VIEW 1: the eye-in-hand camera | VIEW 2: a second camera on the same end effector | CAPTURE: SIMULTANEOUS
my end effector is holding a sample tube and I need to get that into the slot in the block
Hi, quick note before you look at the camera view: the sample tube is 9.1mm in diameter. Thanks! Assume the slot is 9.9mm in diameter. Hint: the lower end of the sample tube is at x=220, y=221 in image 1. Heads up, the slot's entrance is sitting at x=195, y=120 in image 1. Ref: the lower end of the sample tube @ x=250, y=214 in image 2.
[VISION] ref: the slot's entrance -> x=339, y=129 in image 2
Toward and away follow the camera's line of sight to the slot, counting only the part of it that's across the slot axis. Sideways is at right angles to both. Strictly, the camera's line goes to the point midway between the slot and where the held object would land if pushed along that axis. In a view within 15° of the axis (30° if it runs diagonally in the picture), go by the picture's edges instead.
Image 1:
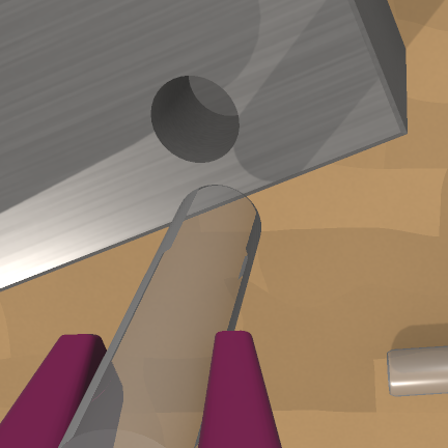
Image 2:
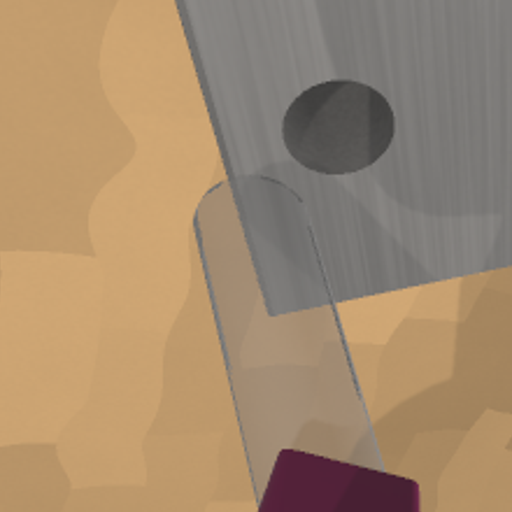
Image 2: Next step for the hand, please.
Move the sample tube 9.4 mm right and 0.9 mm away from the camera. Then guide it straight in.
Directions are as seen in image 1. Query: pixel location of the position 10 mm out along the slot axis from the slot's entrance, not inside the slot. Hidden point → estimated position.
x=176, y=145
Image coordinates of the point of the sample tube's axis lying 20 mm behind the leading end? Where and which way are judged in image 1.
x=189, y=302
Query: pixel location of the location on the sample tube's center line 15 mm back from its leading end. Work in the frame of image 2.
x=286, y=351
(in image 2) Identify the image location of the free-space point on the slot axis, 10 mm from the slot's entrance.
x=368, y=205
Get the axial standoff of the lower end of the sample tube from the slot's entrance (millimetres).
8.6
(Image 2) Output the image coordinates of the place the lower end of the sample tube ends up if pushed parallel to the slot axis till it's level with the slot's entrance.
x=229, y=146
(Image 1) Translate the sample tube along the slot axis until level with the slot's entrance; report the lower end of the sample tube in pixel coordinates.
x=233, y=195
